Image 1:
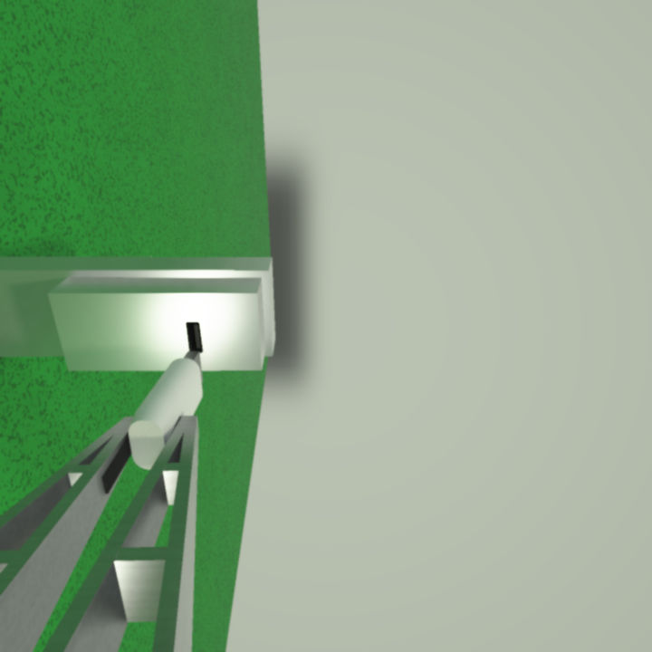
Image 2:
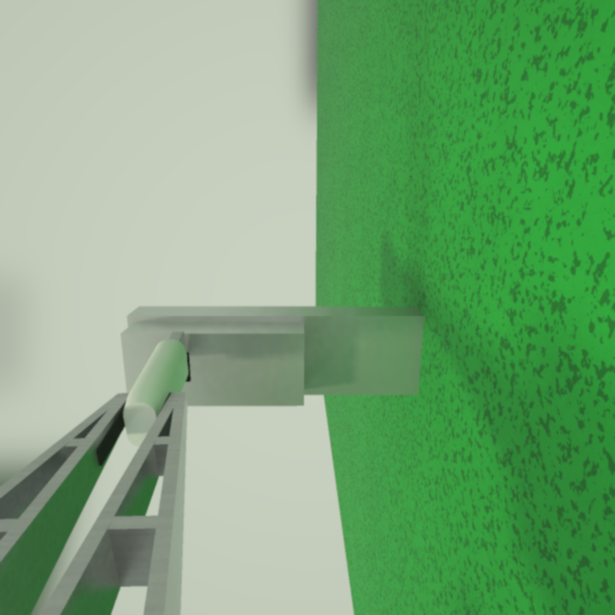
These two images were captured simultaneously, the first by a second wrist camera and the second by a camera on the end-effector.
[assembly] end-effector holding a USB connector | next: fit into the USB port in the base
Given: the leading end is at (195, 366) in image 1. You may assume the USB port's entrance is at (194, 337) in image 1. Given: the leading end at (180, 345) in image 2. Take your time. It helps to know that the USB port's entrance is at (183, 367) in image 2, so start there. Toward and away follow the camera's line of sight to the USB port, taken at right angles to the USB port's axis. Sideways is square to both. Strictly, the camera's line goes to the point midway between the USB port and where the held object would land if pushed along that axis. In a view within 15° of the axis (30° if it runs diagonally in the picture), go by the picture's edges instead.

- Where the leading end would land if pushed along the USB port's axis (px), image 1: (197, 361)

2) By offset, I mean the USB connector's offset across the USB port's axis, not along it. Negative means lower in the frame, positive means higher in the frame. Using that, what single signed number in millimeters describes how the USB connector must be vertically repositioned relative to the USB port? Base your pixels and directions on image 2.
-10.2 mm

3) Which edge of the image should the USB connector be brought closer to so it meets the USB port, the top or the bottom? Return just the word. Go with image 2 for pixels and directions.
bottom
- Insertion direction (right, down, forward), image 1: [-0.02, -0.45, 0.89]

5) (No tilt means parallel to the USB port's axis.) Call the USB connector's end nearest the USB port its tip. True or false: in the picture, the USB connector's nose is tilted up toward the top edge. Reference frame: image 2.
True

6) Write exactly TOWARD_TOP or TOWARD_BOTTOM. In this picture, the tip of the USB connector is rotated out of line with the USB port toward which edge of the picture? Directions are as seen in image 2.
TOWARD_TOP
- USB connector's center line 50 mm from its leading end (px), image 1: (147, 444)
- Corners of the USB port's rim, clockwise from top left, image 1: (184, 321), (199, 321), (203, 352), (189, 352)
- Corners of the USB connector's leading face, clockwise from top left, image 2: (172, 331), (184, 331), (187, 359), (175, 359)
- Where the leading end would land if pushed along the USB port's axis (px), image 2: (182, 342)

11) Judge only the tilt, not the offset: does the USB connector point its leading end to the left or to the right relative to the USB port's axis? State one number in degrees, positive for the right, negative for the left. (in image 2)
-1
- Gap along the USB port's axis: 3.1 mm

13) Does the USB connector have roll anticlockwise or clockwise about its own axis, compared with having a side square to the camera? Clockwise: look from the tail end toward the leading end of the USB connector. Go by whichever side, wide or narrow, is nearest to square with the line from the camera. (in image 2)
Anticlockwise
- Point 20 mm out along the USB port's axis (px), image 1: (180, 366)
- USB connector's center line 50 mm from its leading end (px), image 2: (141, 425)

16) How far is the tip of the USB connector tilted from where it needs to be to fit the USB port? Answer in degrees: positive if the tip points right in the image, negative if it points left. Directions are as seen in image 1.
+4°

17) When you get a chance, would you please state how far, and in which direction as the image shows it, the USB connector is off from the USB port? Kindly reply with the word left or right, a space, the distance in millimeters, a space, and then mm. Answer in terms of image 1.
right 4.4 mm

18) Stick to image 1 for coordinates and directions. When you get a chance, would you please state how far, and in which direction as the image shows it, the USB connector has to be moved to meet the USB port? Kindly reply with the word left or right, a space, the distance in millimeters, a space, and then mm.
left 4.4 mm
